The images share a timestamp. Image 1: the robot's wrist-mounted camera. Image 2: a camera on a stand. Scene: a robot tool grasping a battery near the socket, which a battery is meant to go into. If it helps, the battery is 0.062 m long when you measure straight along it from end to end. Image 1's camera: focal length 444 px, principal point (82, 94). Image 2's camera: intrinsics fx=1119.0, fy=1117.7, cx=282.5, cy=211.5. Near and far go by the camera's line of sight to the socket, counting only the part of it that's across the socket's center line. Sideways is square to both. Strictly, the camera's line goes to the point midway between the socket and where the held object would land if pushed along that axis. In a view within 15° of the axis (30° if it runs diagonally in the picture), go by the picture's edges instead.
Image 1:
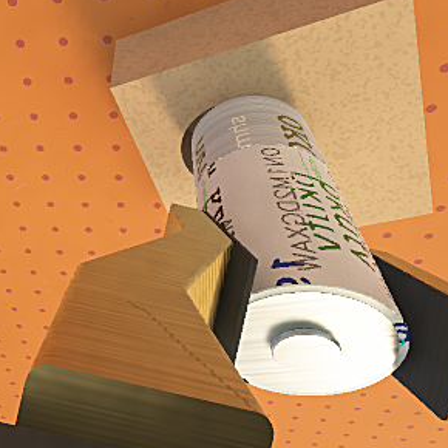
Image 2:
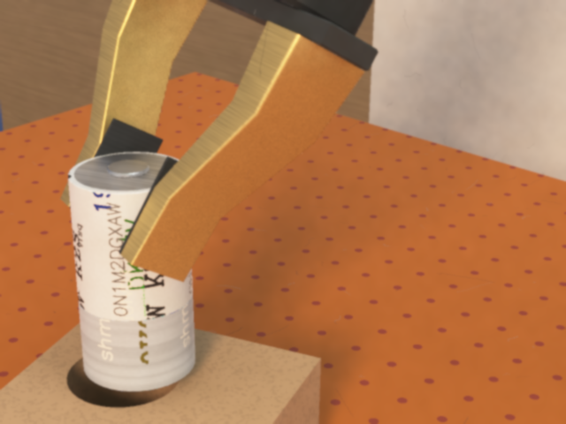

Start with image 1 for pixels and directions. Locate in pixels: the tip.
(248, 143)

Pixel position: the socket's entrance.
(236, 147)

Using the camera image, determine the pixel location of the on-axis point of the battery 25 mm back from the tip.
(265, 203)

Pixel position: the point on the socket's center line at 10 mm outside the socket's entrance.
(243, 169)

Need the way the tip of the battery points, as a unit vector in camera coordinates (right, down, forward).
[0.16, -0.50, 0.85]

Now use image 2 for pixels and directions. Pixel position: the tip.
(139, 362)

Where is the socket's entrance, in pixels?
(124, 375)

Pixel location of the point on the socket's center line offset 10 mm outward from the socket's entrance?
(122, 346)

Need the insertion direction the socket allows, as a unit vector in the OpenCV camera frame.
[-0.01, 0.91, 0.42]

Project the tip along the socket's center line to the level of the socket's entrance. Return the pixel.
(140, 372)

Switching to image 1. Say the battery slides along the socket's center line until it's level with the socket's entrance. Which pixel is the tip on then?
(246, 136)

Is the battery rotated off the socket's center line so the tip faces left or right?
right

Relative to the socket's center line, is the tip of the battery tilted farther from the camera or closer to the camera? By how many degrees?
1 deg farther

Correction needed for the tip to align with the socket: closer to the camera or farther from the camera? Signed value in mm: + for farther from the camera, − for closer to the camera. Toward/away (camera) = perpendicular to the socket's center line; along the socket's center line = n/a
3.3

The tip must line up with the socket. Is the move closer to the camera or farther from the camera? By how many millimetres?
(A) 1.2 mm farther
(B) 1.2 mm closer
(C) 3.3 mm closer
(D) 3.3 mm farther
D
